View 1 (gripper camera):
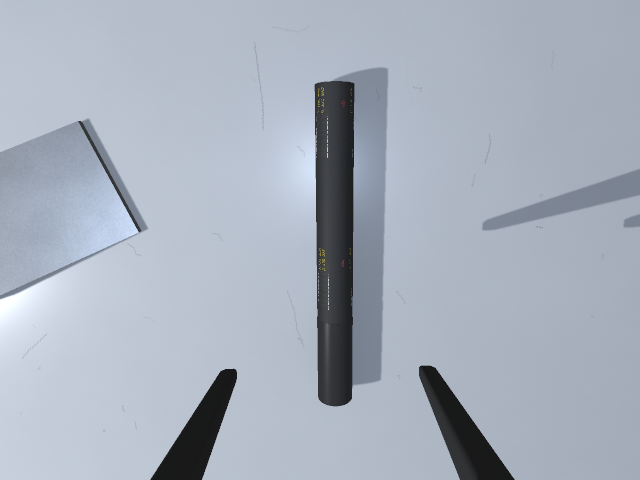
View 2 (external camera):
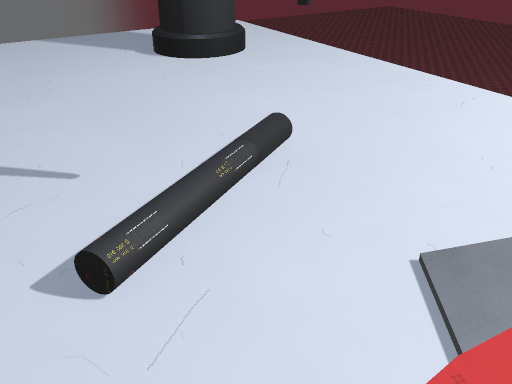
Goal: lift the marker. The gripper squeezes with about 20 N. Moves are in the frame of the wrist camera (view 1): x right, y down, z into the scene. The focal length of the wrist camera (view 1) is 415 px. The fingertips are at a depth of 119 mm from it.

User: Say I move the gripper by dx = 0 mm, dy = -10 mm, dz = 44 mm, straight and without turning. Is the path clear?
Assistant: Yes

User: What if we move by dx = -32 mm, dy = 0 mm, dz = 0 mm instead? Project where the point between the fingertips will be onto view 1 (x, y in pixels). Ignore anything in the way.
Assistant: [217, 372]

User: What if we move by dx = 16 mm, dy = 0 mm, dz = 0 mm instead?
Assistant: [385, 372]

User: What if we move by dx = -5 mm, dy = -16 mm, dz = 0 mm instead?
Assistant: [311, 315]

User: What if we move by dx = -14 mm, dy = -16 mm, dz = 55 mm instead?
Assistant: [292, 292]
